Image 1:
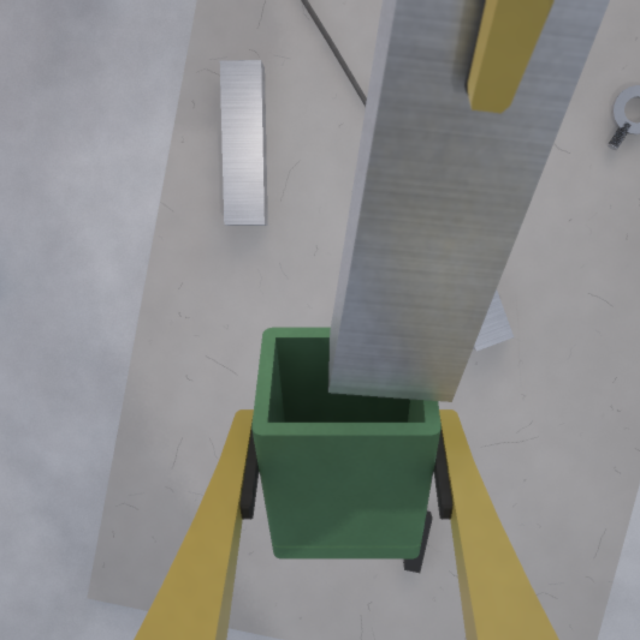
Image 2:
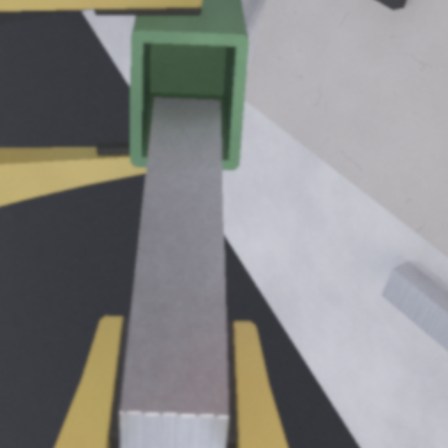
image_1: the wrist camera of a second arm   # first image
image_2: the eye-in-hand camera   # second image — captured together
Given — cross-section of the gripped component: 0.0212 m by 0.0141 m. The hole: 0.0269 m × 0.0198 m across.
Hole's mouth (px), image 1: [346, 377]
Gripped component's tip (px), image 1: [389, 365]
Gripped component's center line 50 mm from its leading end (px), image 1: [457, 109]
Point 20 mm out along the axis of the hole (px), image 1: [346, 297]
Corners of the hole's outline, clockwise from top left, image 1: [275, 337], [417, 337], [425, 422], [267, 422]
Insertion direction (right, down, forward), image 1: [0.00, 0.69, 0.72]
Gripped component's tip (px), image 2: [185, 141]
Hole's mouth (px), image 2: [187, 103]
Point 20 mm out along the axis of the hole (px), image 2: [186, 142]
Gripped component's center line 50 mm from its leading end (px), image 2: [179, 297]
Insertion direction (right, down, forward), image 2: [0.01, -0.47, 0.88]
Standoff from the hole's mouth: 3 mm
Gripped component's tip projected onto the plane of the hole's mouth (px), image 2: [185, 135]
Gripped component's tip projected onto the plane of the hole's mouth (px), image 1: [388, 377]

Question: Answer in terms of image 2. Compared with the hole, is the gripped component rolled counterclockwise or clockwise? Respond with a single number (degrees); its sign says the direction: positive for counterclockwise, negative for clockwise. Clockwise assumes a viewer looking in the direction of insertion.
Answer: 0.0

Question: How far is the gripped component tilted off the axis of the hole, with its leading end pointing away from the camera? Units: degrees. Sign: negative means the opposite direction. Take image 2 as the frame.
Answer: -7.1

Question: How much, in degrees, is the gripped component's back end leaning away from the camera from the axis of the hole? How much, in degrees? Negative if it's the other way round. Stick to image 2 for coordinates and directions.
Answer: +7.1

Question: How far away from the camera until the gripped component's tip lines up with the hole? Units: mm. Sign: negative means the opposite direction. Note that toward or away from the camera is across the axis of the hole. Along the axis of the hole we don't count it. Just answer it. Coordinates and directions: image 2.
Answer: -8

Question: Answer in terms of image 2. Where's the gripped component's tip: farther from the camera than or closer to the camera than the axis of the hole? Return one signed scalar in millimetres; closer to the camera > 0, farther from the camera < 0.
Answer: -8

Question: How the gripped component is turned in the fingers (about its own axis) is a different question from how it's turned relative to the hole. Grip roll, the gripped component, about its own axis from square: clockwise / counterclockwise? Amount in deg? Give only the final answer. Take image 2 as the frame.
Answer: 0.0 deg
